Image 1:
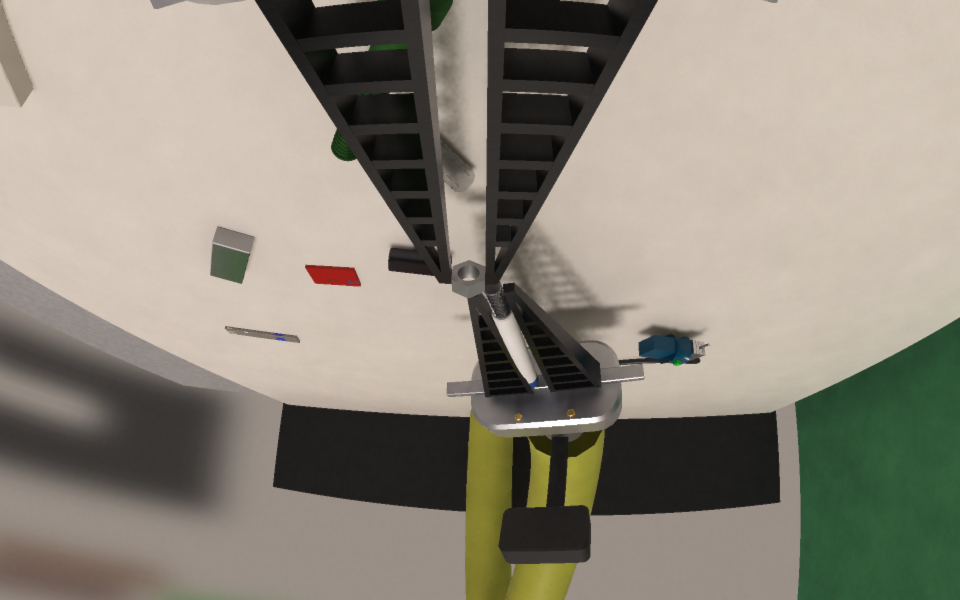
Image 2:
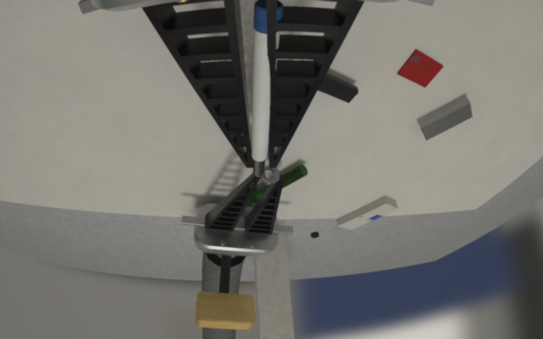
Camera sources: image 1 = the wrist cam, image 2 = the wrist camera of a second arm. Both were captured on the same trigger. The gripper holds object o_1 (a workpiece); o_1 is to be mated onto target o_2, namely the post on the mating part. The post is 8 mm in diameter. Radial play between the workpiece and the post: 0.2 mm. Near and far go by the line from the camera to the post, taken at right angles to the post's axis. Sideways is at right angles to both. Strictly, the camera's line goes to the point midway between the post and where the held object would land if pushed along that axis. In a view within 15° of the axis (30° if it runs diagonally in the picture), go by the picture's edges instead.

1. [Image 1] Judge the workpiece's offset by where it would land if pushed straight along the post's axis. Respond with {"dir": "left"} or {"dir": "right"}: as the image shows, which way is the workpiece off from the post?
{"dir": "left"}
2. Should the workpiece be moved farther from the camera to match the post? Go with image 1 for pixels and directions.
No
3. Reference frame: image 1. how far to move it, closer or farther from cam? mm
closer, 3.5 mm
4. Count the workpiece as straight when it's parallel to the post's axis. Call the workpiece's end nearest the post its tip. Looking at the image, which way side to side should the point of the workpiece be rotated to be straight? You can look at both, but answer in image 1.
Right
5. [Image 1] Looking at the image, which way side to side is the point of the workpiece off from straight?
Left
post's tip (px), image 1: [491, 286]
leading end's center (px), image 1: [469, 285]
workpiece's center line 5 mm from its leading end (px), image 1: [468, 276]
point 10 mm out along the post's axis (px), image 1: [486, 273]
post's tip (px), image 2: [258, 172]
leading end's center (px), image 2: [270, 173]
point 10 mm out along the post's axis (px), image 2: [258, 178]
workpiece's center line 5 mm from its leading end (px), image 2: [268, 175]
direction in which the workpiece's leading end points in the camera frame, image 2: [0.26, -0.23, -0.94]
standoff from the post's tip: 2.2 mm
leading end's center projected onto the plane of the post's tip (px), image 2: [270, 172]
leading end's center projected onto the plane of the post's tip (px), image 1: [470, 288]
